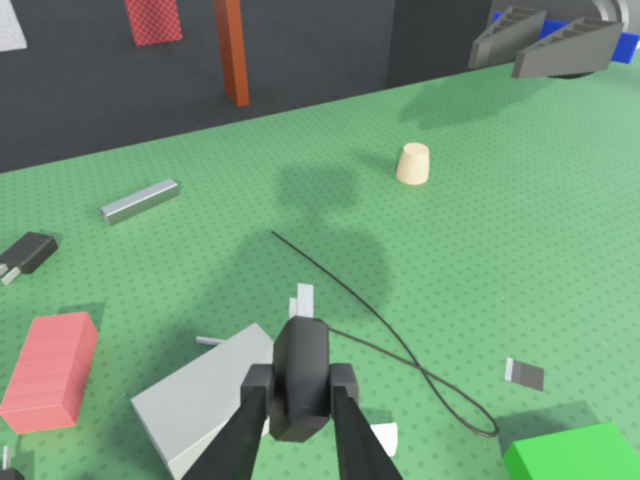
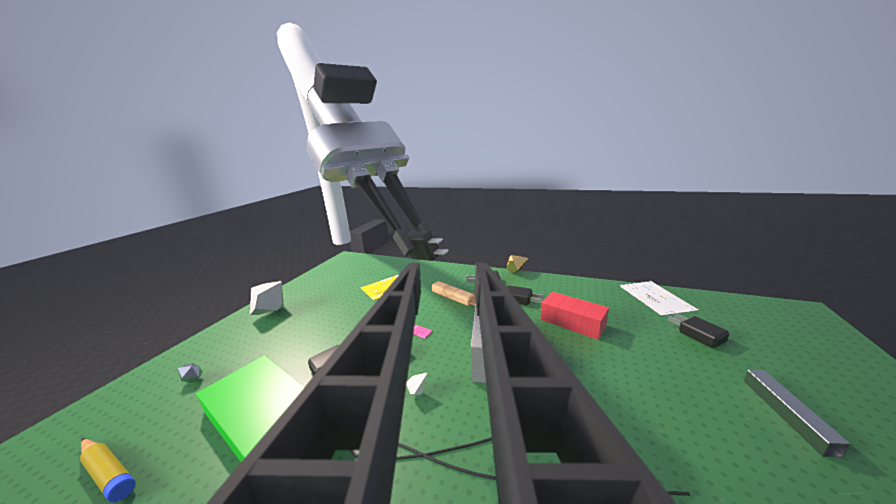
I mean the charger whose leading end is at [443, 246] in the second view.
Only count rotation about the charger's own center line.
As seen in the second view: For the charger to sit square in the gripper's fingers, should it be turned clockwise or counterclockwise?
Clockwise

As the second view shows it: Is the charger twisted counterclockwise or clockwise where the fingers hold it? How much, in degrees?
Counterclockwise, 17°

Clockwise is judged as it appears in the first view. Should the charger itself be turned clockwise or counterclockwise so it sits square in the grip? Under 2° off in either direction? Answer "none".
Counterclockwise

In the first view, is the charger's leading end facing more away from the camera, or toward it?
Away
